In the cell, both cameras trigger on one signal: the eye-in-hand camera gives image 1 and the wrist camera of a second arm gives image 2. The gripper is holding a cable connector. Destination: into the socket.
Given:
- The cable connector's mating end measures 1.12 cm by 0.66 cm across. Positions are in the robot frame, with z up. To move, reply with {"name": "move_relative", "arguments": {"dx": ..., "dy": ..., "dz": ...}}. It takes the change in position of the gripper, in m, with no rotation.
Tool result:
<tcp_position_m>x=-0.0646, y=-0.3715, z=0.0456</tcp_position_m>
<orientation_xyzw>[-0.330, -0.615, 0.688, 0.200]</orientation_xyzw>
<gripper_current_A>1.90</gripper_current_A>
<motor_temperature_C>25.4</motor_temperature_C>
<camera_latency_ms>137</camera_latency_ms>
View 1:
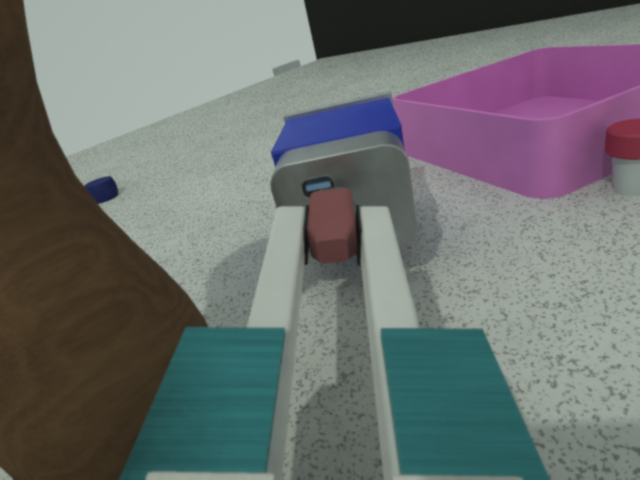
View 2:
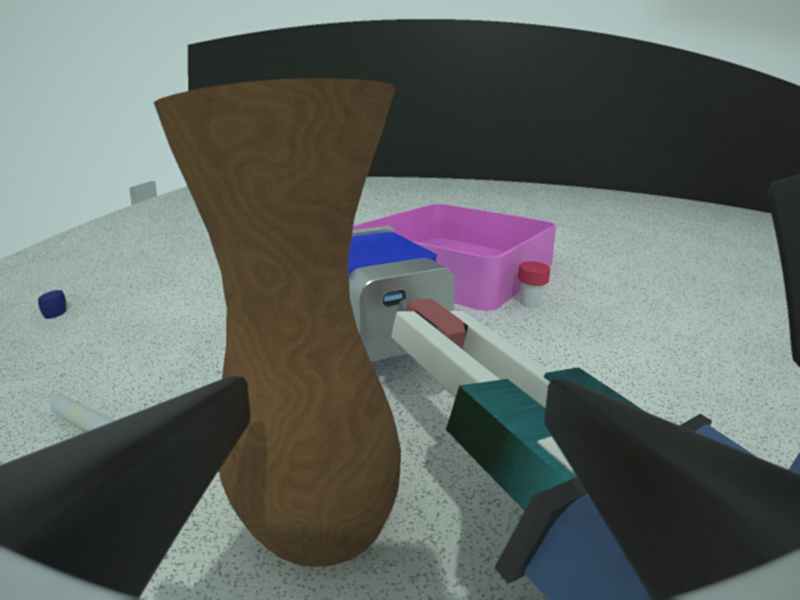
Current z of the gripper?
0.0456
